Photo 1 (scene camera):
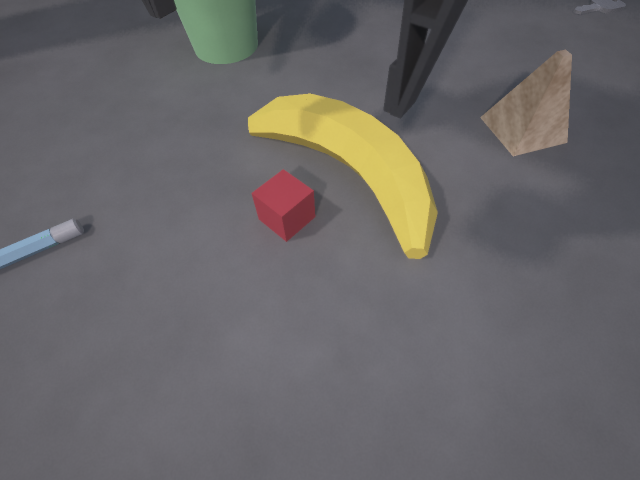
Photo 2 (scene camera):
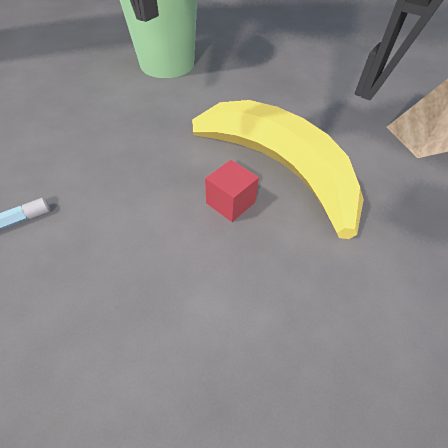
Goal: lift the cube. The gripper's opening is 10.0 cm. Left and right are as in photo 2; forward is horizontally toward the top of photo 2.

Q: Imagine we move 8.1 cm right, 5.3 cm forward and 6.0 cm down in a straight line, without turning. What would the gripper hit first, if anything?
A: Nothing
